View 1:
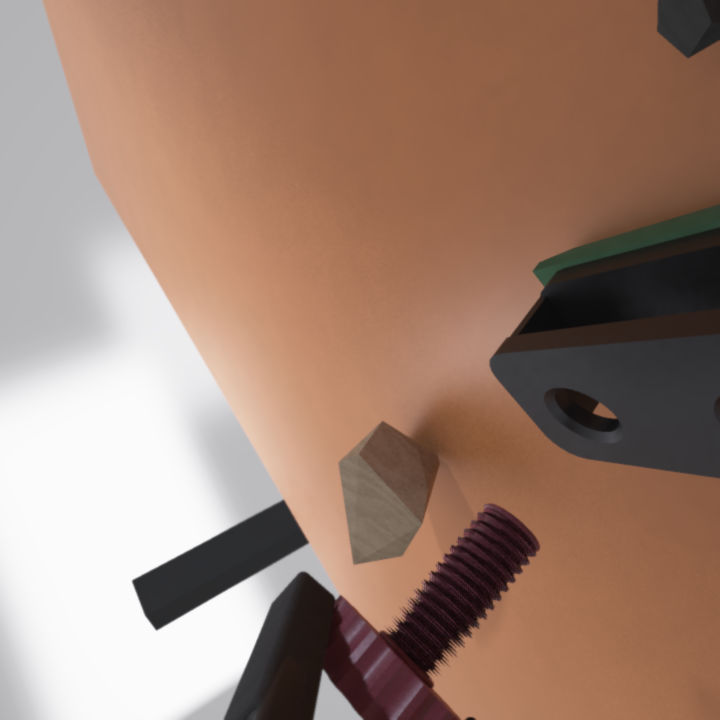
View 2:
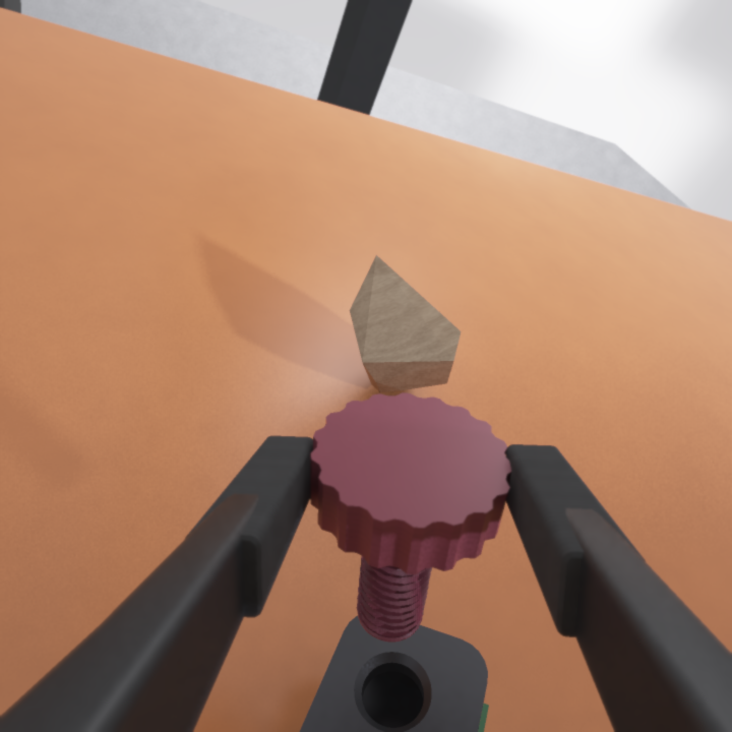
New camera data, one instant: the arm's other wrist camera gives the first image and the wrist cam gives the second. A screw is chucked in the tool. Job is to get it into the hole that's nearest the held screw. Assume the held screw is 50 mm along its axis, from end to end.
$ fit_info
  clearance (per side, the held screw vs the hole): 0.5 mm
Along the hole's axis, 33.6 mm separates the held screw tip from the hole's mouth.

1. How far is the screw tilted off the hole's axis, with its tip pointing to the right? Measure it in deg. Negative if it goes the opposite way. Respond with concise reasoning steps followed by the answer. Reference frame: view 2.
Tip at [389, 612]
50 mm back along its center line: [411, 451]
If it were straight, that would be at [389, 457]
The difference has a component of 22.1 px to the right
At about 5.27 px/mm, that's 22.1 / 5.27 = 4.2 mm
Its back end leans asin(4.2 / 50) = 5° that way, so its tip points to the left
Answer: -5
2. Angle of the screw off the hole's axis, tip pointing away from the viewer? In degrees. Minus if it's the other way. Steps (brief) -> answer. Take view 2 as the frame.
Tip at [389, 612]
50 mm back along its center line: [411, 451]
If it were straight, that would be at [389, 457]
The difference has a component of 7.2 px away from the viewer
At about 3.62 px/mm, that's 7.2 / 3.62 = 2.0 mm
Its back end leans asin(2.0 / 50) = 2° that way, so its tip points toward the viewer
Answer: -2
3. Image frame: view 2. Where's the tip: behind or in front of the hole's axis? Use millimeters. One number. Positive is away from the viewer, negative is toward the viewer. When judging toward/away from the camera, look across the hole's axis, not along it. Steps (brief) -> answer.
View 2: tip at [389, 612], hole at [392, 690]
View 1: tip at [513, 525], hole at [582, 415]
Let g be the gap along the axis, d the offset away from view 2's camera, and s the offset to the right in view 2
s ≈ -1.0 mm
In view 2 it looks 15.9 mm out along the axis: 0.44 g + 0.9 d + 0.01 s = 15.9
In view 1 it looks 30.5 mm out along the axis: 0.88 g + 0.44 d - 0.17 s = 30.5
Solving: g = 33.9 mm, d = 1.1 mm
Answer: 1.1
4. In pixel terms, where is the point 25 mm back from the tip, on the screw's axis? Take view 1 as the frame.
[445, 609]
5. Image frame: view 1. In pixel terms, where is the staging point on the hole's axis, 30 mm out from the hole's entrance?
[520, 510]
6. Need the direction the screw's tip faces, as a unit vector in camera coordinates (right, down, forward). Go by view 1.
[0.69, -0.67, 0.29]
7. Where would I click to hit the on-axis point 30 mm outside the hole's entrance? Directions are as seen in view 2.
[393, 626]
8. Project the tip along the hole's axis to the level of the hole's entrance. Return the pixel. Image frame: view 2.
[389, 684]
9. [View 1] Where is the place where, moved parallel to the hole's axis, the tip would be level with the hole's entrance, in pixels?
[581, 419]
